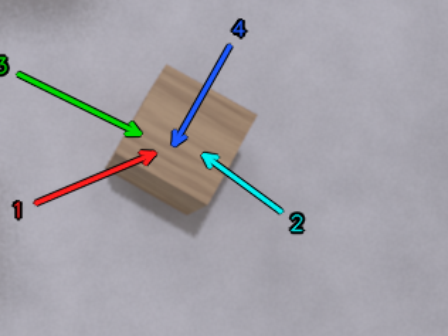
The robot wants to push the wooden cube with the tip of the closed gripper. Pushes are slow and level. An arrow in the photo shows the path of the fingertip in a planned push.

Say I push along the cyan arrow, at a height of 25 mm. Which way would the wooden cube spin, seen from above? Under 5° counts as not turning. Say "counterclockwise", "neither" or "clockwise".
neither
